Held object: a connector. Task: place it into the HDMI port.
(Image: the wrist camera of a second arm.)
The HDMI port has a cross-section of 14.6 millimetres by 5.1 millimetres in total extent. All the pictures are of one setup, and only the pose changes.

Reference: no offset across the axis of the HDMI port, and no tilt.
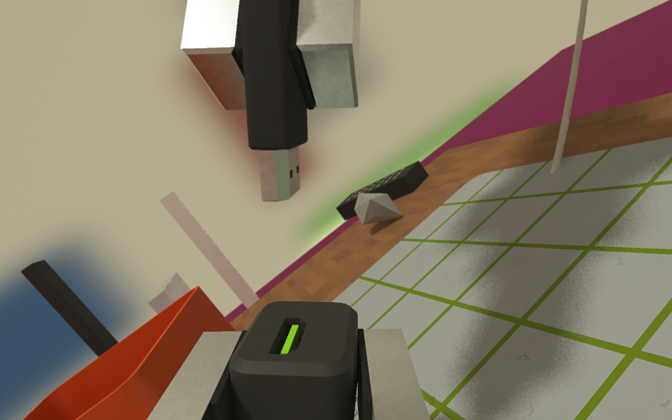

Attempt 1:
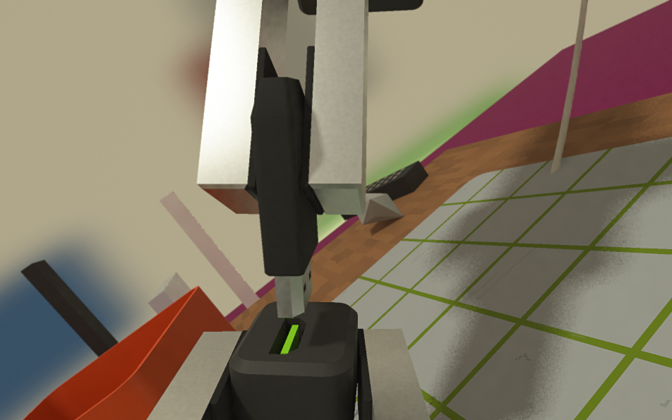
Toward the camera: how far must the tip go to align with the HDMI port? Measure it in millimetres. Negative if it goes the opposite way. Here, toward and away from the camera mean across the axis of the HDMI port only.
-0.8
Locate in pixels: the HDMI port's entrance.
[290, 334]
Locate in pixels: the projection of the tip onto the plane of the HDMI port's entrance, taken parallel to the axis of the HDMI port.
[298, 335]
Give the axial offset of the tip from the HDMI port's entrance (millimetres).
7.4

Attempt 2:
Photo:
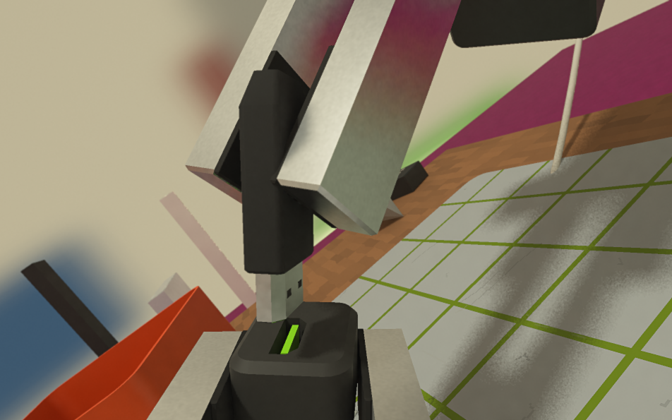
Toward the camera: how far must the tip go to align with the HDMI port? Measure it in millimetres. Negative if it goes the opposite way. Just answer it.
-5.5
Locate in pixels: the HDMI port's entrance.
[290, 334]
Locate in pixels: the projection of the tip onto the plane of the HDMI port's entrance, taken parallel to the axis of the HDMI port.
[285, 349]
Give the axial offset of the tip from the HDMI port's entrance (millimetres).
8.0

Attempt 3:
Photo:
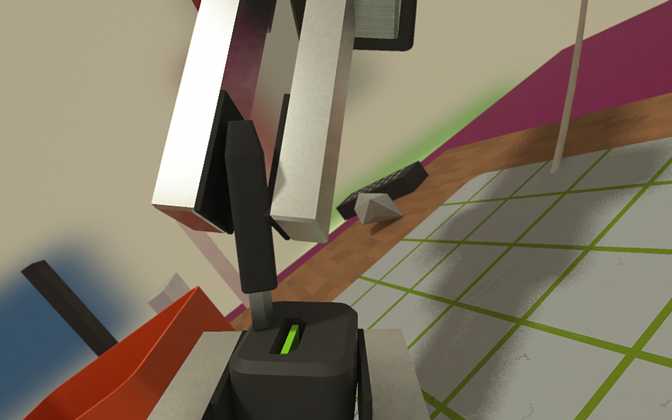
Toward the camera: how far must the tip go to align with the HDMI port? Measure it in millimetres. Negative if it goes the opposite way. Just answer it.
9.4
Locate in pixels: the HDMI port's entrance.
[290, 334]
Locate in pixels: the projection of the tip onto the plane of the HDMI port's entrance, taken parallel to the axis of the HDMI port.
[261, 316]
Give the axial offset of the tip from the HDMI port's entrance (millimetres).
0.3

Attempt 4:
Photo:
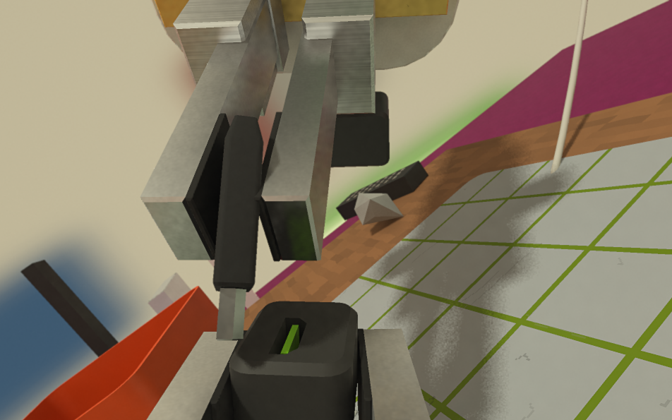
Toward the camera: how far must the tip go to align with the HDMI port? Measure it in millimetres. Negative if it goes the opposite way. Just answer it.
-4.6
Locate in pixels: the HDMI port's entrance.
[290, 334]
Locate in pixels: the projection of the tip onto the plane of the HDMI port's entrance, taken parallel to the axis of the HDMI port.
[230, 353]
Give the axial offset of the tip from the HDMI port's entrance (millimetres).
3.1

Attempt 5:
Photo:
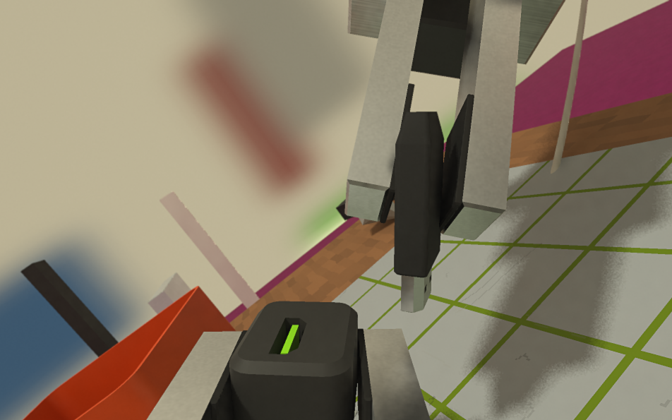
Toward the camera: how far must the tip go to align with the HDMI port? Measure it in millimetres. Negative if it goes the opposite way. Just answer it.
13.2
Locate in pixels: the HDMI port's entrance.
[290, 334]
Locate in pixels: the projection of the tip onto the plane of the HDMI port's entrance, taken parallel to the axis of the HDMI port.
[417, 306]
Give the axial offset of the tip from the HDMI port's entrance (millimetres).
1.5

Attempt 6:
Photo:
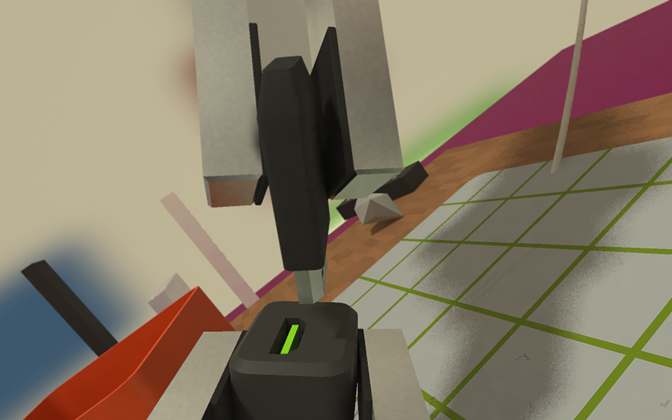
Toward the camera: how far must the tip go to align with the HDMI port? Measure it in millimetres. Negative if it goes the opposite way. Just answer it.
0.8
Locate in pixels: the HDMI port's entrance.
[290, 334]
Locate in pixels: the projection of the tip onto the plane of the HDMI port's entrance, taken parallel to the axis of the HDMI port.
[316, 331]
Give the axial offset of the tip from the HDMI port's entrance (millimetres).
10.7

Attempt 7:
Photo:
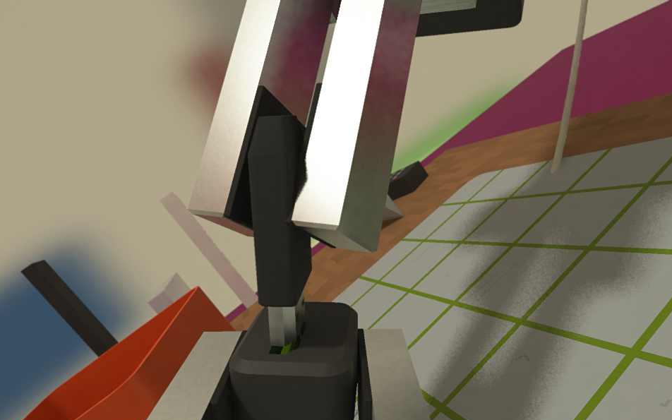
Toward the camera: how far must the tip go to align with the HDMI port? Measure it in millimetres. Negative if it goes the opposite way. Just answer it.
0.3
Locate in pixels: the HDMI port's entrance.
[290, 334]
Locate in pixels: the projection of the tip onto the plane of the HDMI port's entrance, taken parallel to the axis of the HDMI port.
[290, 334]
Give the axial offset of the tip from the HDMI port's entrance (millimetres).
1.1
